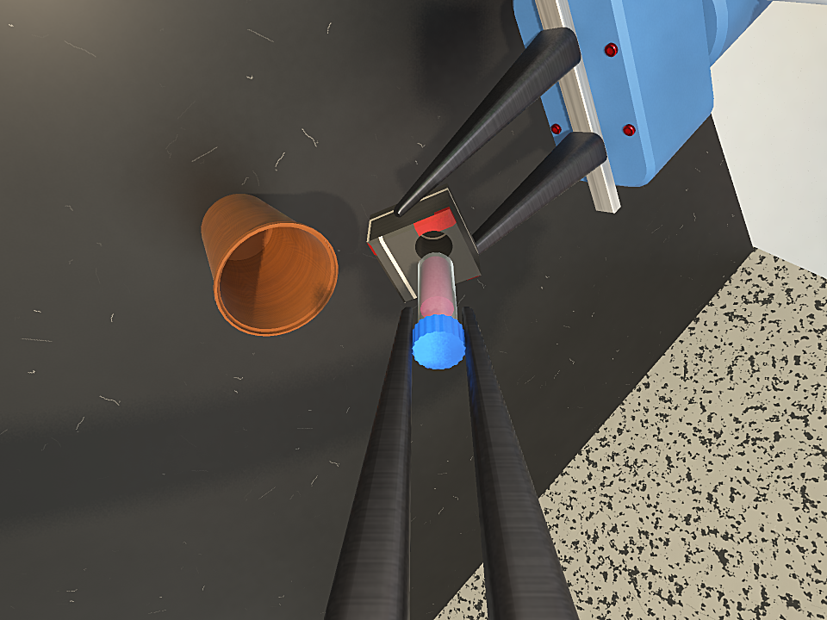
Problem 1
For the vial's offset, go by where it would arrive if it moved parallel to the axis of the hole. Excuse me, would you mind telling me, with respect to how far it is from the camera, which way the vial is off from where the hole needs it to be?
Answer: Too near the camera
